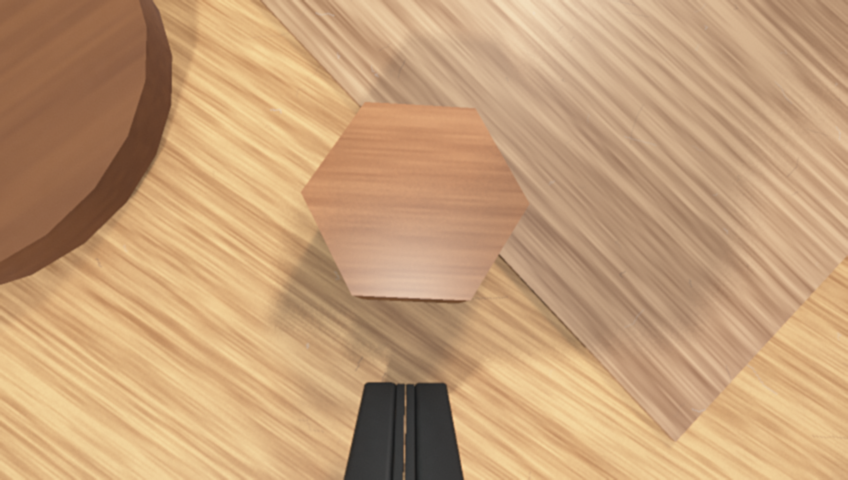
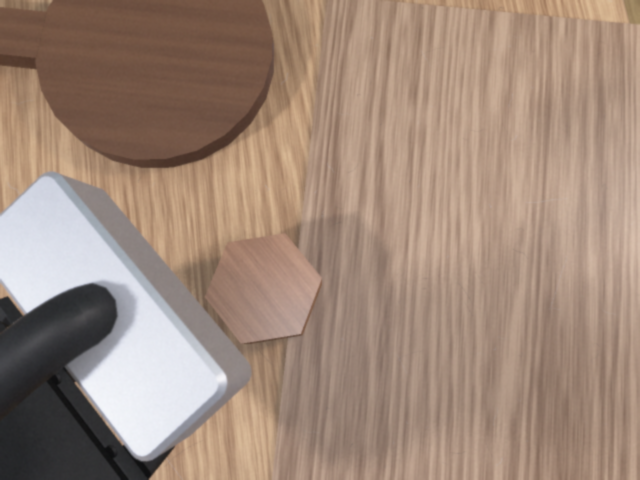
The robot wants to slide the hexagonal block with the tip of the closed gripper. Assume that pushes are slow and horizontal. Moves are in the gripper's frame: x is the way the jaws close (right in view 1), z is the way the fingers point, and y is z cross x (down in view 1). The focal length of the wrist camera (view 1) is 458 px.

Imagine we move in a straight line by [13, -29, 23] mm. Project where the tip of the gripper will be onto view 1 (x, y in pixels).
[457, 263]

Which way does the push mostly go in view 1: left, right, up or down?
up

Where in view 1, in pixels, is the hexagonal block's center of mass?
[415, 211]

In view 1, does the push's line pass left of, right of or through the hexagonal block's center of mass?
Right of it

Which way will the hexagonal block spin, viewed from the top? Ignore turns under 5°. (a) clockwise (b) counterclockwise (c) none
b
